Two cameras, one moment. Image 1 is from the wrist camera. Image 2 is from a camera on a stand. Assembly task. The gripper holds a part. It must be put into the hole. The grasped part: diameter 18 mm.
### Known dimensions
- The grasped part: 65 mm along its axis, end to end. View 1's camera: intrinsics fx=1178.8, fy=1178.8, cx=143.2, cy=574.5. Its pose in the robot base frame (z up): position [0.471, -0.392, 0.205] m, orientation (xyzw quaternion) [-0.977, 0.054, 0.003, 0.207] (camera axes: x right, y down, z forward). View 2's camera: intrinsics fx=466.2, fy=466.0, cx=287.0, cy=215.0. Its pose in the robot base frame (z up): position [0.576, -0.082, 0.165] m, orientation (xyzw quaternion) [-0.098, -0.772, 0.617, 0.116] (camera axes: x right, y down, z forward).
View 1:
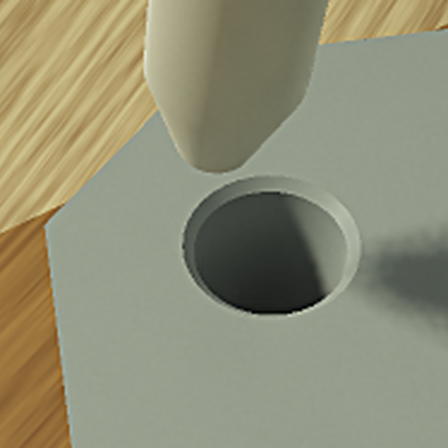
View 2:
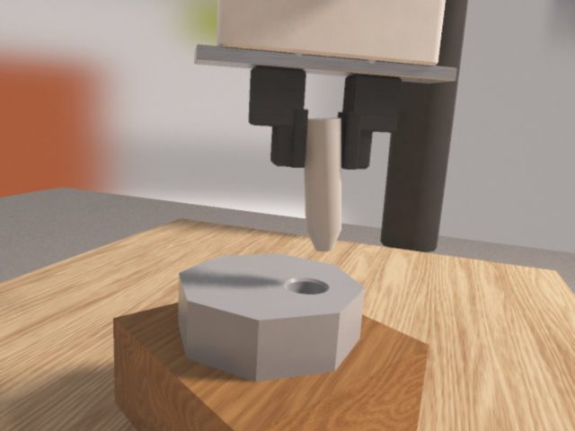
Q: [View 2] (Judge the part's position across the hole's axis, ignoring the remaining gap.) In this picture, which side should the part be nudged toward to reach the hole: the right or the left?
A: It should be nudged toward the left.

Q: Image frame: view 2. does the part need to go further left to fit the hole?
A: yes

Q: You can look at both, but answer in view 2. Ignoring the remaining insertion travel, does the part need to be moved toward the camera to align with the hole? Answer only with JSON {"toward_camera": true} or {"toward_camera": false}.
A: {"toward_camera": true}

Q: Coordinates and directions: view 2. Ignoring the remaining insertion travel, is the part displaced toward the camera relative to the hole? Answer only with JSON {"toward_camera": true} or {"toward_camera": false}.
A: {"toward_camera": false}

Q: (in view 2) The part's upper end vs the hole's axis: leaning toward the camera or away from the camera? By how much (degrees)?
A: 2° toward

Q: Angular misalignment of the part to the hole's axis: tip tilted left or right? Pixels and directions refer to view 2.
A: Right

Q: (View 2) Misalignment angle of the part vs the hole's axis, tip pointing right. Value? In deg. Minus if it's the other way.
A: 5
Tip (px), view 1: (214, 144)
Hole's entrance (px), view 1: (271, 244)
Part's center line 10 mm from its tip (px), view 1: (225, 75)
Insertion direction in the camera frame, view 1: [0.03, 0.40, 0.91]
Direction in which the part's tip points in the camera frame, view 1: [-0.07, 0.41, 0.91]
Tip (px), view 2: (323, 249)
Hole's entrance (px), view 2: (306, 285)
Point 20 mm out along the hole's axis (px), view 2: (309, 248)
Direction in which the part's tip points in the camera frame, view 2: [0.04, 0.97, 0.24]
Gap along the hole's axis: 19.2 mm
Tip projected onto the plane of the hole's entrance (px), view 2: (321, 284)
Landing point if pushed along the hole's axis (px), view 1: (210, 252)
